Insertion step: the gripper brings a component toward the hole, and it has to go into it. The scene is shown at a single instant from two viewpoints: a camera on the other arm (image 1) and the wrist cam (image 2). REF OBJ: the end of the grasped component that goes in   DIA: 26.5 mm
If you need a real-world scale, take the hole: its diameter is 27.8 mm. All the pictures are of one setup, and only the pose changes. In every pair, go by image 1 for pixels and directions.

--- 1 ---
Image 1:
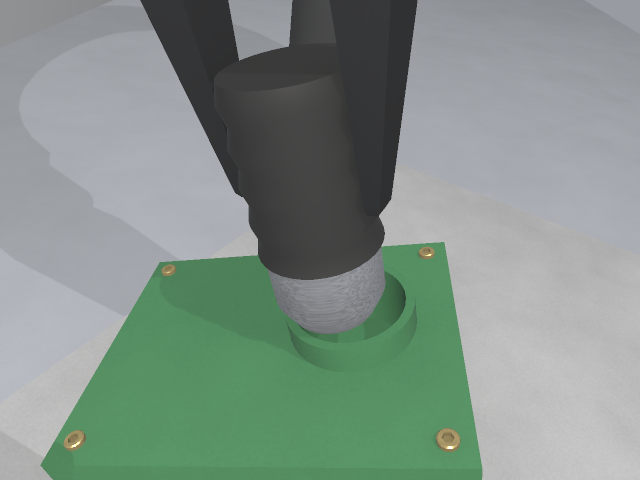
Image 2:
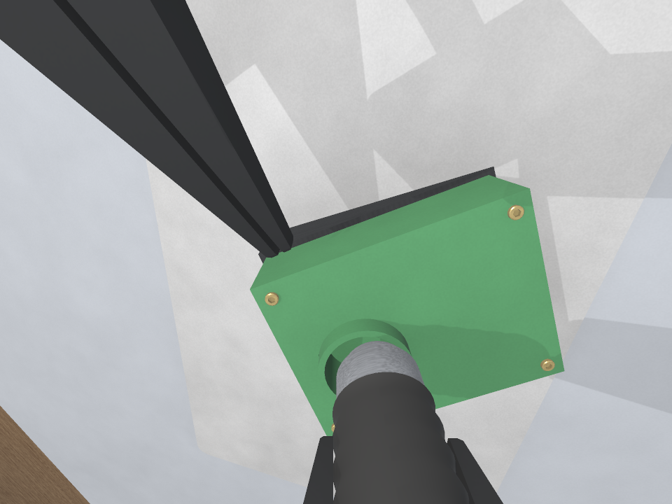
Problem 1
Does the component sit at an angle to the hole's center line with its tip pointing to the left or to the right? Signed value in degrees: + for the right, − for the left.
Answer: 0

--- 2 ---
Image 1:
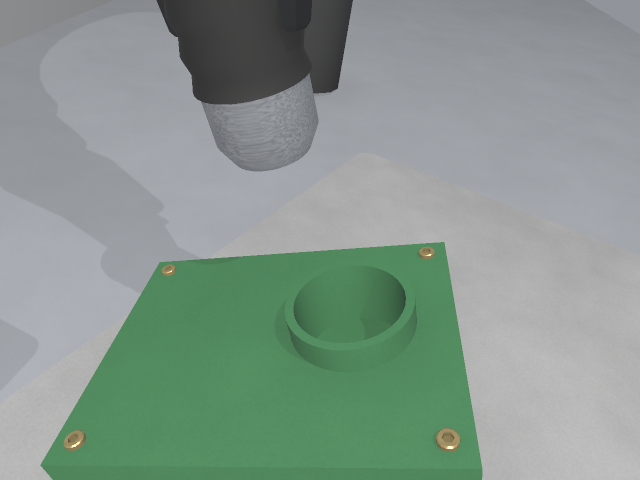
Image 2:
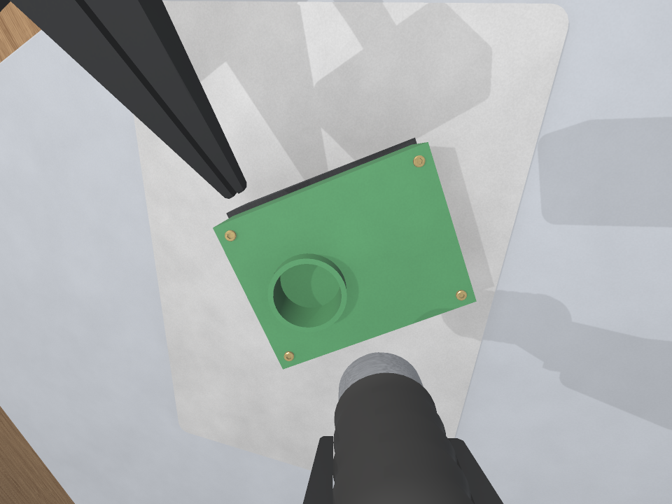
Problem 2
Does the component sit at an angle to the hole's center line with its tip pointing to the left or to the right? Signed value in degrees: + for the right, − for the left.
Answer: 2
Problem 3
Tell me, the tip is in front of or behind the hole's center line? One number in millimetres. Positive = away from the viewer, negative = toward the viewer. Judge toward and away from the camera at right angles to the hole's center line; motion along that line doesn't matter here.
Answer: 29.1

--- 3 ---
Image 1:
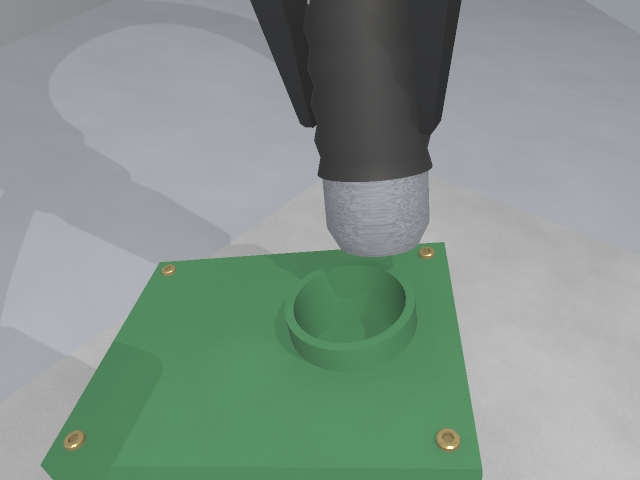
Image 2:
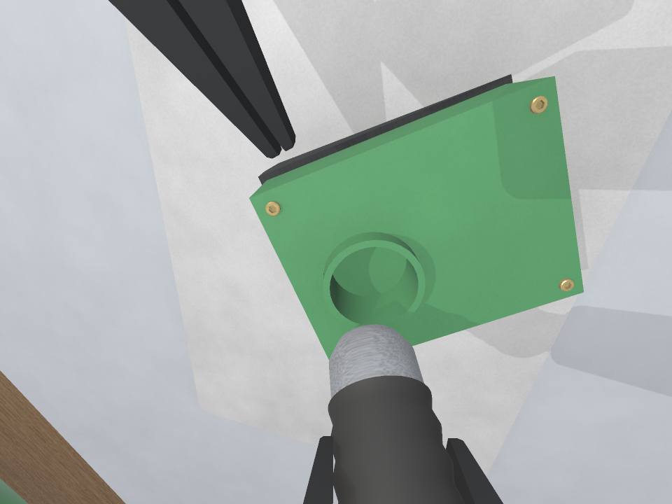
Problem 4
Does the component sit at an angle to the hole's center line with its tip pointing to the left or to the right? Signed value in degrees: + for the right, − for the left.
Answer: -4
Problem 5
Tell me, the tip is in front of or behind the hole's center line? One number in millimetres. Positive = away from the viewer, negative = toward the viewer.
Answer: 15.1

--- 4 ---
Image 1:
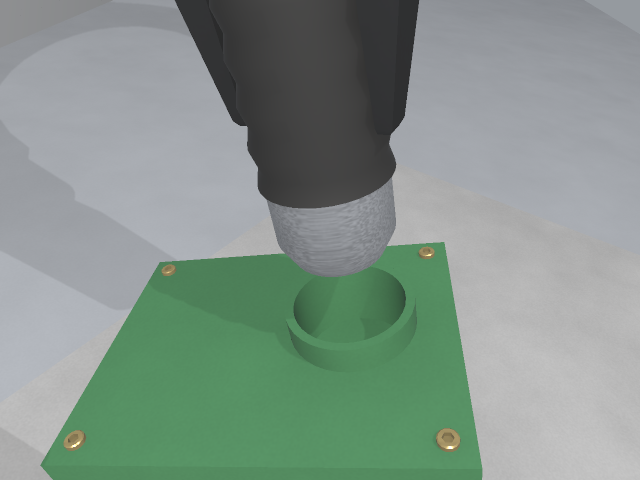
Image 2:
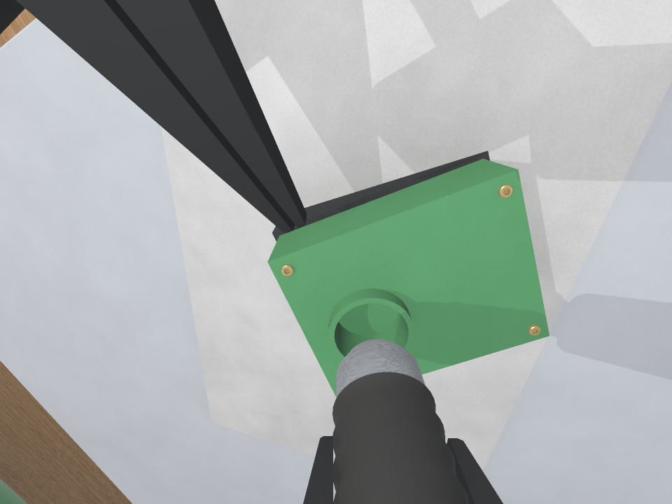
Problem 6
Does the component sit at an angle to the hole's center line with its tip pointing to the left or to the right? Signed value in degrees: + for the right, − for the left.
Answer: 0
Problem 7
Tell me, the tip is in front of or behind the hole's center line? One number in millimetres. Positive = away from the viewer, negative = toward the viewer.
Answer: 0.0
